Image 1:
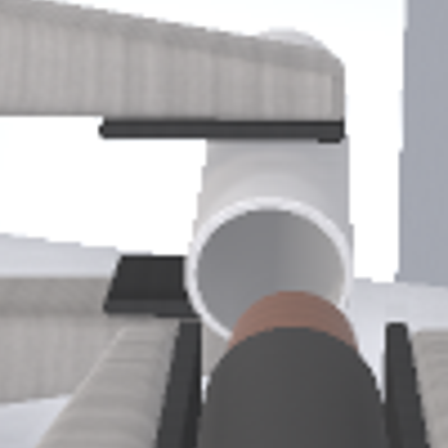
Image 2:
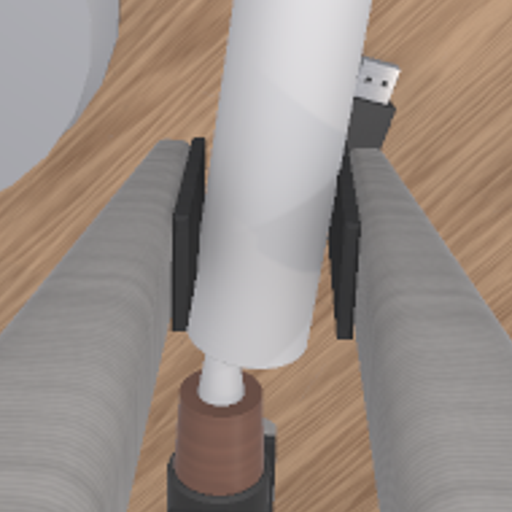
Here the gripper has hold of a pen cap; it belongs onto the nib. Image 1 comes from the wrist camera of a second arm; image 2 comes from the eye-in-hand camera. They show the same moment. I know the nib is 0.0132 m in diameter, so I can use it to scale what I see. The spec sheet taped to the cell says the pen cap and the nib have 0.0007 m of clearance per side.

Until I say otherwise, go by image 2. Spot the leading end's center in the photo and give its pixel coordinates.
(246, 334)
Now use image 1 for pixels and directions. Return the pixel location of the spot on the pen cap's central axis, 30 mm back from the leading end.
(277, 162)
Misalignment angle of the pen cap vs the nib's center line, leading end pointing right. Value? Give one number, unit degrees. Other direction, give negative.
-0.3
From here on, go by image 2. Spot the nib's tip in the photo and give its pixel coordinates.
(222, 340)
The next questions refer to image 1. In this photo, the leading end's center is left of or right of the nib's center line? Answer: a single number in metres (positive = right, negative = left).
-0.0024
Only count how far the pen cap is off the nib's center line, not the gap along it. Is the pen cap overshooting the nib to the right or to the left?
left
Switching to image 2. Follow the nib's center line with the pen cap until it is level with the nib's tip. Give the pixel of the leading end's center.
(246, 351)
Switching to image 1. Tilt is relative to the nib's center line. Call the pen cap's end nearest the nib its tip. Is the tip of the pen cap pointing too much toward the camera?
No
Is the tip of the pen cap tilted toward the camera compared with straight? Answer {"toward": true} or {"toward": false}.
{"toward": false}
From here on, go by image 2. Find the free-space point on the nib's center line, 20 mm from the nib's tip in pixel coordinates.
(226, 210)
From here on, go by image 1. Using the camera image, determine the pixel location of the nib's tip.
(293, 319)
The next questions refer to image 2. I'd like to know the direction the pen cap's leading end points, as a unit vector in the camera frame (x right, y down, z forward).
[-0.15, 0.94, 0.30]
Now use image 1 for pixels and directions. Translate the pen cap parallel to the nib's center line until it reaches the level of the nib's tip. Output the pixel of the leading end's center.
(269, 286)
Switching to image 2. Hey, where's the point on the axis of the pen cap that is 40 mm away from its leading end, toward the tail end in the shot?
(293, 54)
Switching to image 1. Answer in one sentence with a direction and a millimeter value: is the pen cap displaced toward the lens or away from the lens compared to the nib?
It is displaced 3.3 mm toward the lens.
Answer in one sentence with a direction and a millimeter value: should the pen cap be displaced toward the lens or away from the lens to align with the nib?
It should be displaced 3.3 mm away from the lens.
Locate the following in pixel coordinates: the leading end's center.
(270, 276)
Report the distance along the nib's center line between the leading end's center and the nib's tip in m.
0.0027 m
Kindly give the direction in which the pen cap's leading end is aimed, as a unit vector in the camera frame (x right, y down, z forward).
[-0.03, 0.41, -0.91]
